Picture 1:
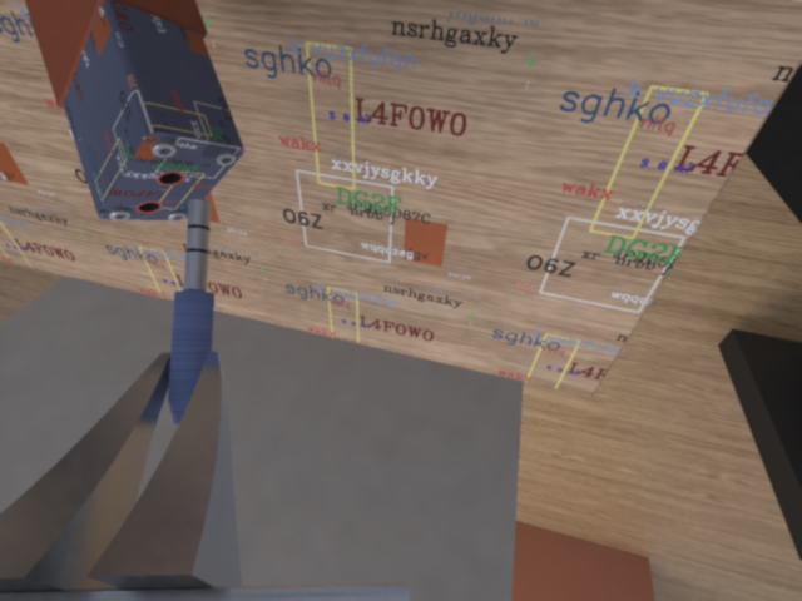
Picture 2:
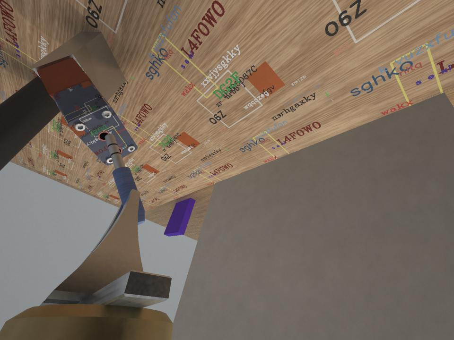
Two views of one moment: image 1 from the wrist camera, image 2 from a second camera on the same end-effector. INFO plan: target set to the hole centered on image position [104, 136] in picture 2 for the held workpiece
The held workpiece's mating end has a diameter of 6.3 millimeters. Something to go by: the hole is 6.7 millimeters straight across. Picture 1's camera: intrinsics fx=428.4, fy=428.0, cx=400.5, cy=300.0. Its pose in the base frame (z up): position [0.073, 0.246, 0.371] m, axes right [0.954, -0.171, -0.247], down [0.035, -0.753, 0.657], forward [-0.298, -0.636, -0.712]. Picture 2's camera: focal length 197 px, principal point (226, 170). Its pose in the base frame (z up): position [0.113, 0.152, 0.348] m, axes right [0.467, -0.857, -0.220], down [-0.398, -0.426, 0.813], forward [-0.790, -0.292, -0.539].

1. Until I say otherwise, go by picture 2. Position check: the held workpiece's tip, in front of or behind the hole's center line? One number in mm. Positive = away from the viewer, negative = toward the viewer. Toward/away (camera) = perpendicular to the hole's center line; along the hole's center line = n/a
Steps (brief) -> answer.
Picture 2: tip at (109, 135), hole at (104, 136)
Picture 1: tip at (200, 200), hole at (170, 178)
Let g be the gap along the axis, d the offset away from picture 2's camera, and s the offset to the right in picture 2
s ≈ 3.0 mm
In picture 2 it looks 1.2 mm out along the axis: 0.58 g + 0.81 d - 0.01 s = 1.2
In picture 1 it looks 7.9 mm out along the axis: 0.86 g + 0.42 d + 0.28 s = 7.9
Solving: g = 11.5 mm, d = -6.7 mm
Answer: -6.7
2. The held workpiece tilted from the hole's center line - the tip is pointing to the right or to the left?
right
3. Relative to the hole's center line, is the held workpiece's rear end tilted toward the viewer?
no
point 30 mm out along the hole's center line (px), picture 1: (199, 262)
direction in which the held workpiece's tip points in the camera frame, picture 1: [-0.01, -0.99, 0.14]
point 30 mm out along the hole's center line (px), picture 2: (119, 158)
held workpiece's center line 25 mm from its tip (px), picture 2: (119, 164)
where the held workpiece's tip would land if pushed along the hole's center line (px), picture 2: (103, 128)
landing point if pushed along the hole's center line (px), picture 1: (189, 169)
